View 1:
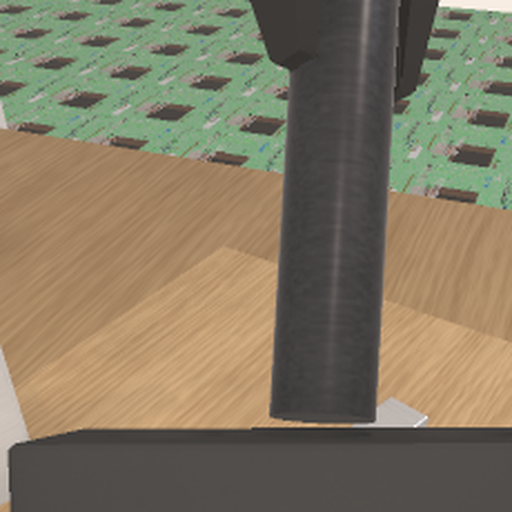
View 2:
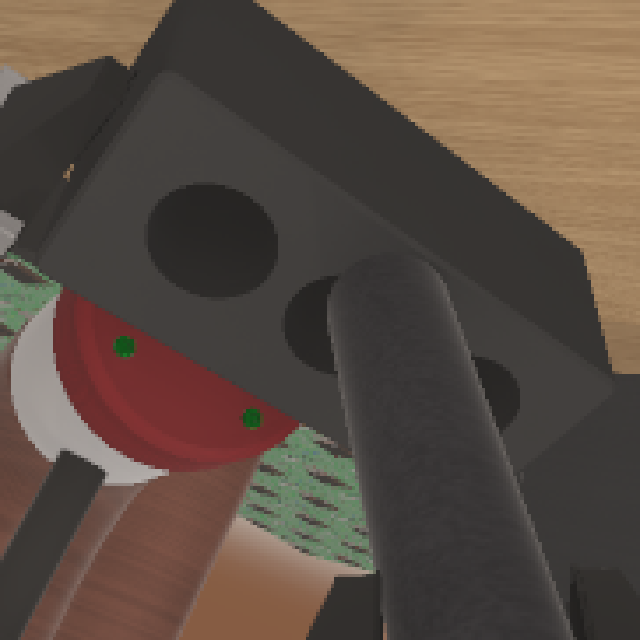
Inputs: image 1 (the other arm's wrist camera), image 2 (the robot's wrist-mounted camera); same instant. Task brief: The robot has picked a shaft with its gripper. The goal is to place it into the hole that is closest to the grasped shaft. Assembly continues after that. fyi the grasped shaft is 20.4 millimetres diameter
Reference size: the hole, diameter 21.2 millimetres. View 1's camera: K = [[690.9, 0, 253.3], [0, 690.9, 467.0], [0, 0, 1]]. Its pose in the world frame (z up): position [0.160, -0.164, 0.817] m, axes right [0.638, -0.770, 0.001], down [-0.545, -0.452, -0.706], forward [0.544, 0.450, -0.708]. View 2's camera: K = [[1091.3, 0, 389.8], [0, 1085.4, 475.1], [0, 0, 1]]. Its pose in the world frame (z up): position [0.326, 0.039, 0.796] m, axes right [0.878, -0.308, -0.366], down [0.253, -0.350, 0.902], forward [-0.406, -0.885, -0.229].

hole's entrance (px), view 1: (313, 433)
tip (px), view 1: (322, 418)
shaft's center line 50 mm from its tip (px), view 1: (336, 161)
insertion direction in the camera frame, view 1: [0.01, 0.99, 0.11]
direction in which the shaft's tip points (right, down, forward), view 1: [-0.06, 1.00, -0.02]
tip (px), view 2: (387, 308)
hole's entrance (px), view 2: (345, 327)
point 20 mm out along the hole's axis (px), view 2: (342, 402)
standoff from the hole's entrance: 2.3 mm
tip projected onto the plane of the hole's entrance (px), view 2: (387, 300)
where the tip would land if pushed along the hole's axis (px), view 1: (322, 430)

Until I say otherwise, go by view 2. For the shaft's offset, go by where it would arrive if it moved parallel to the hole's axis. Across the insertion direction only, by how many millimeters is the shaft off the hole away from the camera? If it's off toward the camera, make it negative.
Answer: -5.7 mm

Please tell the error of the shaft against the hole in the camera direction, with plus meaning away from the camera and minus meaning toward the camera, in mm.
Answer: -5.7 mm

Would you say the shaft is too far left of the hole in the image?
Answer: No

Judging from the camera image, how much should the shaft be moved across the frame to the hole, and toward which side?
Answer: 7.0 mm toward the left

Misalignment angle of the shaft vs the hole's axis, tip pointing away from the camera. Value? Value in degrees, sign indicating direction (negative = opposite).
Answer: 4.2

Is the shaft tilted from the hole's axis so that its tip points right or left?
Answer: left

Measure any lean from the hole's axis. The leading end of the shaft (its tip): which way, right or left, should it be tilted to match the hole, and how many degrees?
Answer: Right, 7.6°

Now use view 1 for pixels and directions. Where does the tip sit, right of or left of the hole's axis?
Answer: right

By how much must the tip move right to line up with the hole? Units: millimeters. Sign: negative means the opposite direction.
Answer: -1.6
